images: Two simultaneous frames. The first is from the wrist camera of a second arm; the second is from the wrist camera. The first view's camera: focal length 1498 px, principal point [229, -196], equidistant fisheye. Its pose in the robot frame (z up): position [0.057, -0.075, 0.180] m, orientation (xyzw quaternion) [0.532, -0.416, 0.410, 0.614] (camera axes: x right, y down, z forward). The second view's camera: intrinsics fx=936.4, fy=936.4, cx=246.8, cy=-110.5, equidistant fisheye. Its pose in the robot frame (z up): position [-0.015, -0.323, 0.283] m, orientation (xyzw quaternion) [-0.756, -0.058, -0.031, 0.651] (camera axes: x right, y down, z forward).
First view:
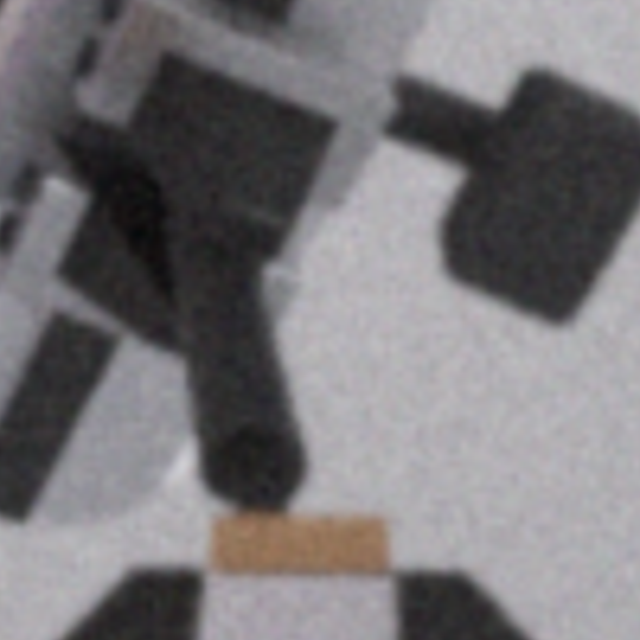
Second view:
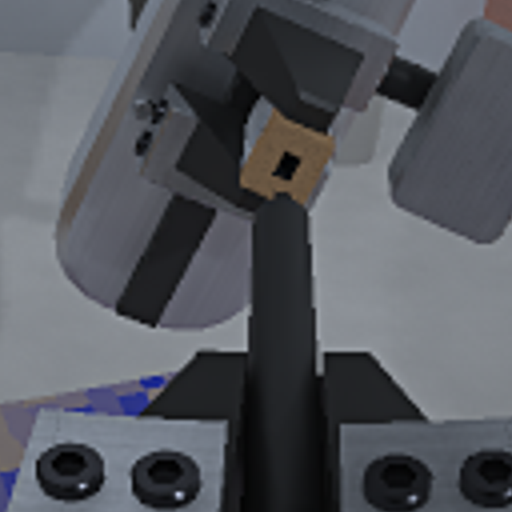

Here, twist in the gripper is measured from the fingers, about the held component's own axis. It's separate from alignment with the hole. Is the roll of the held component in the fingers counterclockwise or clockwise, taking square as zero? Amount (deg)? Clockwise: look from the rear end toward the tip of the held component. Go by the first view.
Can't tell exactly from this view: somewhere between 30.0° clockwise and 4.0° counterclockwise. A closer look or another angle would help.

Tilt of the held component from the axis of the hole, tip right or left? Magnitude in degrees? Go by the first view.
8.4° right

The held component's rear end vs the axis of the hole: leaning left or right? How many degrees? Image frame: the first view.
8.4° left

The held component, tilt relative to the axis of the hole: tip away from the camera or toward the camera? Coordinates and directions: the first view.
Away

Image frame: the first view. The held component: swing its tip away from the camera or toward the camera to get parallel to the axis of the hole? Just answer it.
Toward

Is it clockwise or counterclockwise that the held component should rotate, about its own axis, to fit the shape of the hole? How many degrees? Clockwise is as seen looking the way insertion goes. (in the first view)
Hard to tell from this view: somewhere between 33.0° clockwise and 1.0° counterclockwise. A closer look or another angle would help.
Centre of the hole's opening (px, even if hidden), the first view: [299, 578]
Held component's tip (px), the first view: [263, 511]
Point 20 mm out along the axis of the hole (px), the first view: [301, 461]
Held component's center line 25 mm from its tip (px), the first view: [234, 371]
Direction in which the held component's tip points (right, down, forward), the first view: [0.09, 0.14, -0.99]
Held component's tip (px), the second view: [280, 202]
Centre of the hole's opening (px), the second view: [287, 166]
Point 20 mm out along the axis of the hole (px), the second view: [288, 207]
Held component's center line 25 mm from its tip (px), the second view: [281, 290]
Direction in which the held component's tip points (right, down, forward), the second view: [0.03, -0.19, 0.98]
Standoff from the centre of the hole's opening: 10 mm
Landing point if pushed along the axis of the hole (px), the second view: [280, 182]
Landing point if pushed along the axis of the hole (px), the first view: [259, 574]
